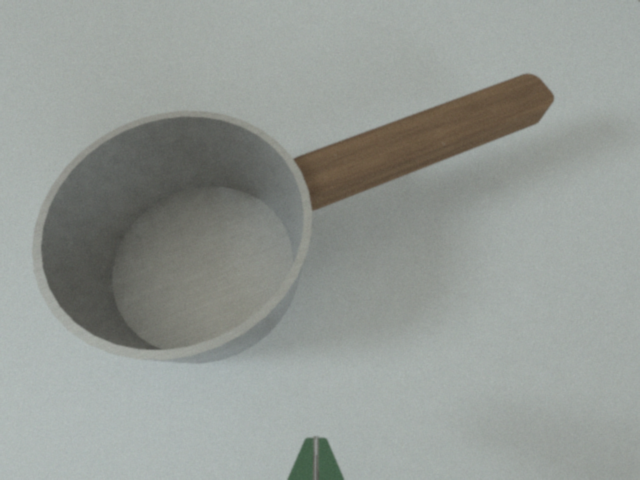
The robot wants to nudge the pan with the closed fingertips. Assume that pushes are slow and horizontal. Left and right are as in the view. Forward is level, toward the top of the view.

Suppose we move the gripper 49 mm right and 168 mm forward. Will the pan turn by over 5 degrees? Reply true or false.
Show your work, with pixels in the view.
The push goes from (316, 444) to (412, 80).
In the view, it goes mostly up.
The center of mass is at (216, 241). Projected to the push's height, it's at (204, 217).
The push's line passes right of the center of mass.
Pushing up, right of the center of mass, turns it counterclockwise.
Answer: true

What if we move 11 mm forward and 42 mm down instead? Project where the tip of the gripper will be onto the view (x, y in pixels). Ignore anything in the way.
(316, 415)

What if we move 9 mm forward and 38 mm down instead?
(316, 419)

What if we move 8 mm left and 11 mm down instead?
(295, 443)

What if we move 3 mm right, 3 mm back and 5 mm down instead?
(323, 451)

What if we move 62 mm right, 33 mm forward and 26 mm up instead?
(502, 337)
